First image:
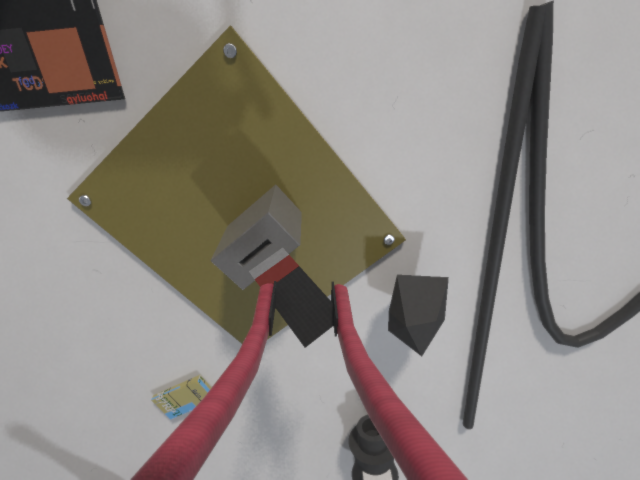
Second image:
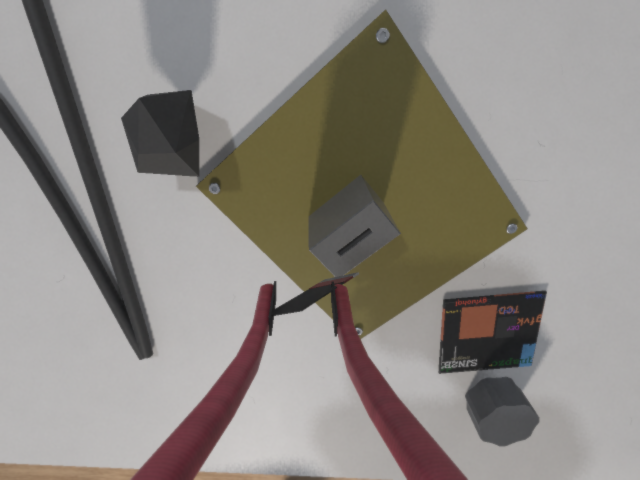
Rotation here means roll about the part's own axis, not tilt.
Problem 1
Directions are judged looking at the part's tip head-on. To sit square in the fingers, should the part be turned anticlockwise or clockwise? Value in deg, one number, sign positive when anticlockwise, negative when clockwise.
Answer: +21.6
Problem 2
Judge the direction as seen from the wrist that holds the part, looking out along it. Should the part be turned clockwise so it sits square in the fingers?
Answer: Yes
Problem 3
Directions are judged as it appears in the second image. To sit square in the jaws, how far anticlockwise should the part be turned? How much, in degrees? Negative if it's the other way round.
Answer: -21.6
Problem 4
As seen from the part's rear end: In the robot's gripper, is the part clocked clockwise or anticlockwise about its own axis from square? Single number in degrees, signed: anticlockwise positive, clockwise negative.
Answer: +21.6
